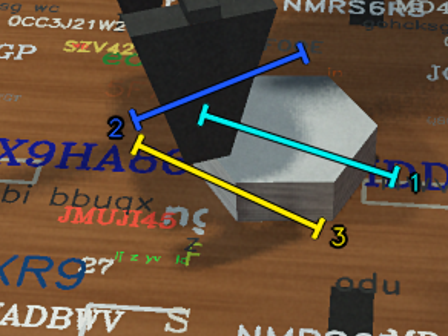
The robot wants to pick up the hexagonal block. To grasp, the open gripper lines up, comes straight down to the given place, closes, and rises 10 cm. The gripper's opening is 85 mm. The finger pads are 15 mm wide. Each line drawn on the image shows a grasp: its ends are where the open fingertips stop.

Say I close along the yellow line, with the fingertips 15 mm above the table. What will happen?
It slips out as the fingers close.
